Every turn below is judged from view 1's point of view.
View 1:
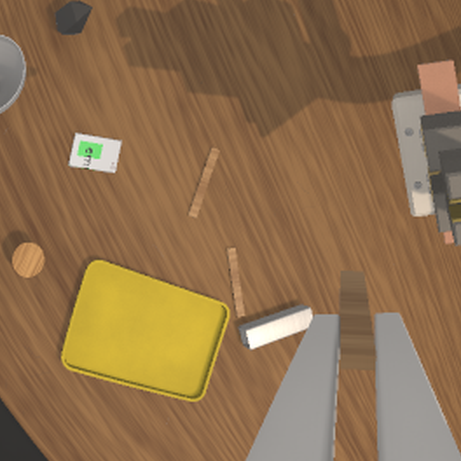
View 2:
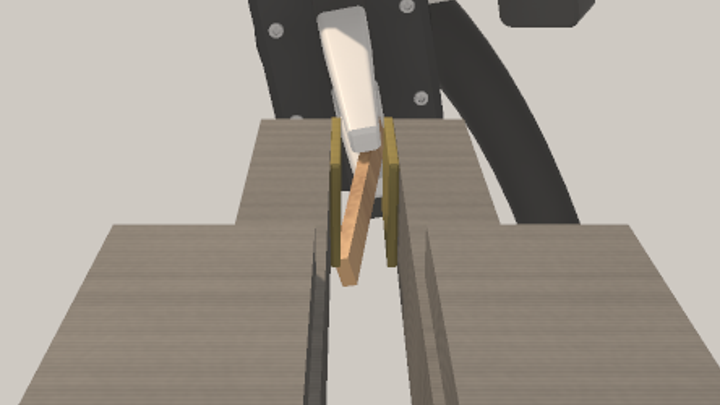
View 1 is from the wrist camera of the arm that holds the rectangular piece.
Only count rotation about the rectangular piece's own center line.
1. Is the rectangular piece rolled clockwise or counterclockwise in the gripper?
Clockwise
